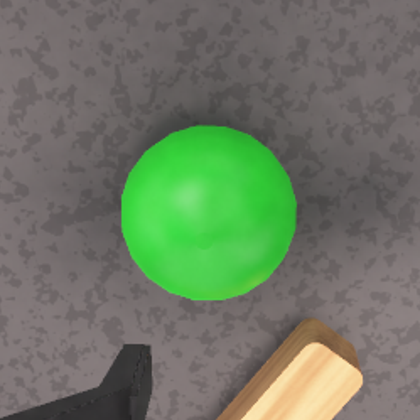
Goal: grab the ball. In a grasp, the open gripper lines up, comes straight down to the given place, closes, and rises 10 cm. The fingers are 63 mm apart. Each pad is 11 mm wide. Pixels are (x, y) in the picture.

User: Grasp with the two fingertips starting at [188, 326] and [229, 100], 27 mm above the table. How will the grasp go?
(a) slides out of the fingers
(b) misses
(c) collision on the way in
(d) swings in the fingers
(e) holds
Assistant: e
